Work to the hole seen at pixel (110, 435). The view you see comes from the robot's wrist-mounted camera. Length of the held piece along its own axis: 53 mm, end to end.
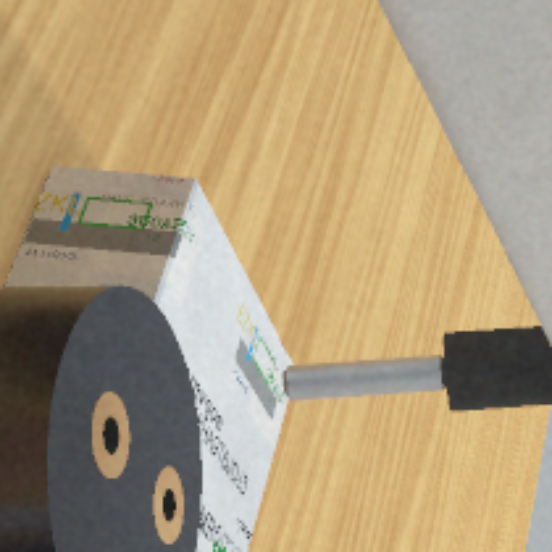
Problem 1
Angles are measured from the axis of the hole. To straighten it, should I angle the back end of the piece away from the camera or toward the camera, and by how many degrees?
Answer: Toward the camera, 5.1 degrees

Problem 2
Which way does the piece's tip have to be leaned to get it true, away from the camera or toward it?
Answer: Away

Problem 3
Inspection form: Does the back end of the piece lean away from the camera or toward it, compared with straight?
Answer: The back end leans 5.1° away from the camera.

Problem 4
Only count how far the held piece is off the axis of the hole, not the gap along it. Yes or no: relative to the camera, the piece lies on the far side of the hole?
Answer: No

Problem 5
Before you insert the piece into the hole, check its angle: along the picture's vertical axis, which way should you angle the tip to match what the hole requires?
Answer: Up

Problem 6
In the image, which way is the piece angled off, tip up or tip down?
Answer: Tip down

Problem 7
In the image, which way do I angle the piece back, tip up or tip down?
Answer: Tip up

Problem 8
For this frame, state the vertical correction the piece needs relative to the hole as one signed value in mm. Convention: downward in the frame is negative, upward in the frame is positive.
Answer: -5.6 mm

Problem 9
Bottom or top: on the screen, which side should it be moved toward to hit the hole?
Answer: bottom

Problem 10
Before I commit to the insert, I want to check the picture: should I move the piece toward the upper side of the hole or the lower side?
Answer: Move it toward the lower side in the picture.
